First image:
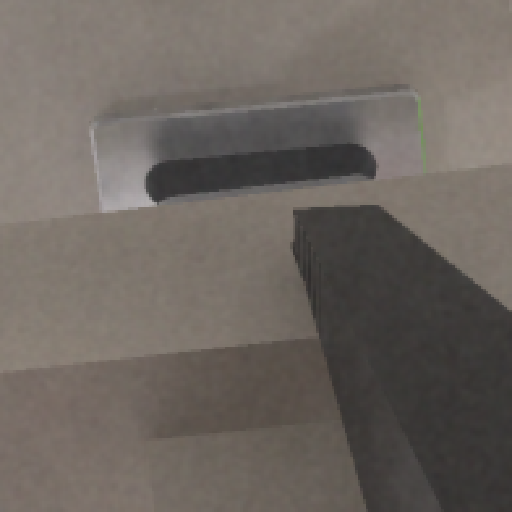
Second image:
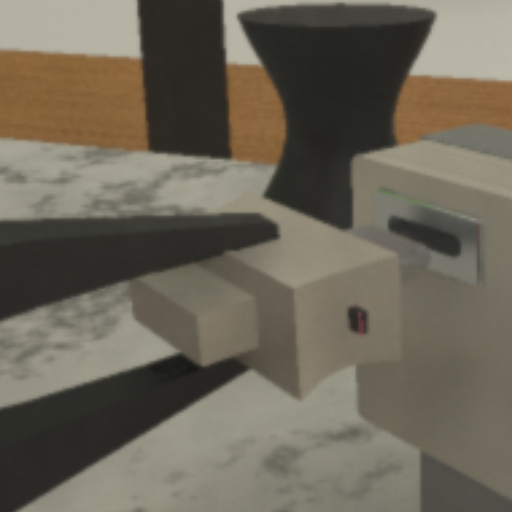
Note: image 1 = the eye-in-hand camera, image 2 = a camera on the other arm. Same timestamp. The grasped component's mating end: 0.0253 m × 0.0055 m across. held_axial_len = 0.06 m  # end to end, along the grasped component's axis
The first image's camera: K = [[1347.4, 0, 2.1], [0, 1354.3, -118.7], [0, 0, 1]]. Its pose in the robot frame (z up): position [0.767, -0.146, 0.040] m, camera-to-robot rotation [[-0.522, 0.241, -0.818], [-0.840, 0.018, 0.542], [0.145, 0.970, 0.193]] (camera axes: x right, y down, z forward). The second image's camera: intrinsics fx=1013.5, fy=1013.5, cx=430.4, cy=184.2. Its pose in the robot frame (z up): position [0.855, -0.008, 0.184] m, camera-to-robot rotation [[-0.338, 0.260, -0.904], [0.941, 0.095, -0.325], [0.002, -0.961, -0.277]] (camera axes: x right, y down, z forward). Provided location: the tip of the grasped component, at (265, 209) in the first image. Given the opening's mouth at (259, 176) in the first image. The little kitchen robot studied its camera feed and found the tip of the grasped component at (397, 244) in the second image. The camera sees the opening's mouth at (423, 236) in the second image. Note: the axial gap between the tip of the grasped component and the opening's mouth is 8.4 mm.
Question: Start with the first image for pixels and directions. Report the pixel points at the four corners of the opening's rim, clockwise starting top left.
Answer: (143, 162), (372, 141), (377, 190), (150, 210)
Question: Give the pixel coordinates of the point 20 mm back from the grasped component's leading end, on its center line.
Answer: (299, 300)
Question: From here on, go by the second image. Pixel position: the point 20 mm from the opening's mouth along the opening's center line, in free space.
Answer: (360, 256)
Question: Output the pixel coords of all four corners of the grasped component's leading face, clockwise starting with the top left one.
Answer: (367, 222), (429, 247), (430, 268), (367, 242)
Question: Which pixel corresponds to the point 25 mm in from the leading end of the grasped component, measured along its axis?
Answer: (309, 272)
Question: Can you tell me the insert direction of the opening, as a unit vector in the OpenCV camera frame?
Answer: [0.71, -0.19, 0.67]
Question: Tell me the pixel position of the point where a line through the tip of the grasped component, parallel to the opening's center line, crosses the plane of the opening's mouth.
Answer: (423, 236)
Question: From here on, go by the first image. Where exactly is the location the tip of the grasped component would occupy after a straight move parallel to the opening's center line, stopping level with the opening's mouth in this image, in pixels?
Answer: (259, 175)
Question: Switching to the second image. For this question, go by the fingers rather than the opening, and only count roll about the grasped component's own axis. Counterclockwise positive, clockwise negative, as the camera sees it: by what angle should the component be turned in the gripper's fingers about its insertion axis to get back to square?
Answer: -4°
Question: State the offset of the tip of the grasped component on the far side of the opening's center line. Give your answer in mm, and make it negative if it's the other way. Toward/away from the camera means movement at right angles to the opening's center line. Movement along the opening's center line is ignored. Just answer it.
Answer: 0.0
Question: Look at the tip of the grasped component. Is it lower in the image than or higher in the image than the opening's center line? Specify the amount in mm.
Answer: 0.1 mm lower
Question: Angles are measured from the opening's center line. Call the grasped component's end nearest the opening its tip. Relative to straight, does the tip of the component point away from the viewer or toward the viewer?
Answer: toward
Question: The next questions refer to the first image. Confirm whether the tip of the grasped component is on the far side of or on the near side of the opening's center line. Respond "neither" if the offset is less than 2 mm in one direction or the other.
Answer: neither
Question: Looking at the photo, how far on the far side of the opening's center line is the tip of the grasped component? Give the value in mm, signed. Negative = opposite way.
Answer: -0.1
